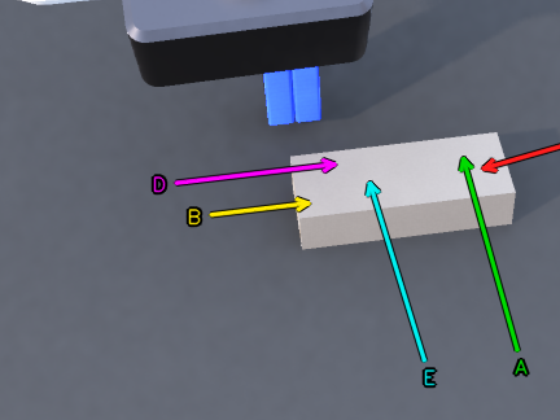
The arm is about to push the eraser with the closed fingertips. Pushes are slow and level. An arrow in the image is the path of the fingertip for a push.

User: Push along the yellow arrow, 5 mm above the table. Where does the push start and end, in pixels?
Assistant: From (211, 214) to (308, 203)

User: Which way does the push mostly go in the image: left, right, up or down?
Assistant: right

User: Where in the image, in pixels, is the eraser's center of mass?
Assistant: (400, 190)

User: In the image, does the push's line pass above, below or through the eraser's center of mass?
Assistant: Through it

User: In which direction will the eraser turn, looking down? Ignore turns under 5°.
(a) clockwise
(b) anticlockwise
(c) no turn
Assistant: c
